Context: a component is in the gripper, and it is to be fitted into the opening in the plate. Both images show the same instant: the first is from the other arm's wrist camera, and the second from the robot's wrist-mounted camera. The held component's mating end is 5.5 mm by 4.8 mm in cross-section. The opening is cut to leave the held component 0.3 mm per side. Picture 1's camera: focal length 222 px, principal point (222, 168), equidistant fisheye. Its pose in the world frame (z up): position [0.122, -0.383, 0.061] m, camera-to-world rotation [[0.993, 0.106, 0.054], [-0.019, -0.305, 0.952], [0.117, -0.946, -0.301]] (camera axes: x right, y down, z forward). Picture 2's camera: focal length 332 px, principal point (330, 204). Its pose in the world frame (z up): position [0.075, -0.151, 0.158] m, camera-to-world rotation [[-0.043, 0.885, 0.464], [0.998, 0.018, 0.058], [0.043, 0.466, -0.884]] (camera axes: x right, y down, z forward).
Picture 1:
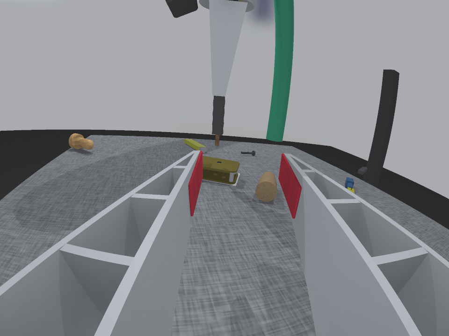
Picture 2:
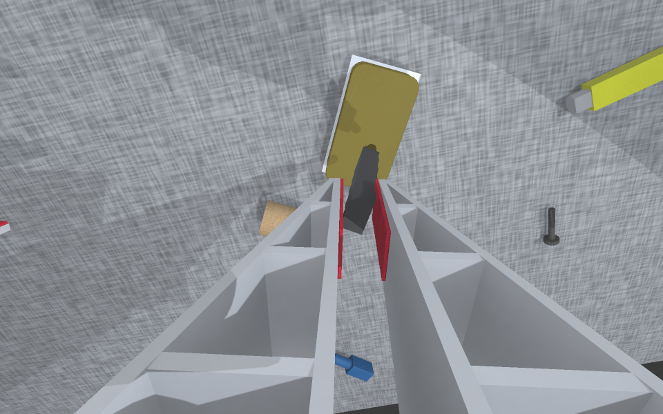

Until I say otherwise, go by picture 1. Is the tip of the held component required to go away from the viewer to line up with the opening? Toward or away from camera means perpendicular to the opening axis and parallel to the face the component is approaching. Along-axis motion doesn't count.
yes
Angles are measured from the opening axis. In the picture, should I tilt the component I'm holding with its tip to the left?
Yes
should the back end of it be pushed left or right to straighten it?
right
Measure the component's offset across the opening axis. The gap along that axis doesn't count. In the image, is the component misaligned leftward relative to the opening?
Yes
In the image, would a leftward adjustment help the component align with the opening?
No
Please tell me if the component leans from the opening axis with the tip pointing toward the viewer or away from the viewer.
away
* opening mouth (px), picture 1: (219, 162)
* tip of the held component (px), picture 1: (217, 145)
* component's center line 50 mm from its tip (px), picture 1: (219, 104)
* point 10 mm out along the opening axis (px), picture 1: (220, 154)
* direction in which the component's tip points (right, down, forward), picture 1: [-0.05, 0.87, 0.48]
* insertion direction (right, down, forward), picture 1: [-0.10, 0.92, 0.38]
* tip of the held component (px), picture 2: (368, 153)
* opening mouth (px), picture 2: (371, 149)
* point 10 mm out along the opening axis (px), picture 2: (372, 155)
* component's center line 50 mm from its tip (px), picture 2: (361, 190)
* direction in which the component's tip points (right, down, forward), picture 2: [0.15, -0.39, 0.91]
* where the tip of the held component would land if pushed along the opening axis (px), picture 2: (365, 140)
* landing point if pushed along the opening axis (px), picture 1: (215, 162)
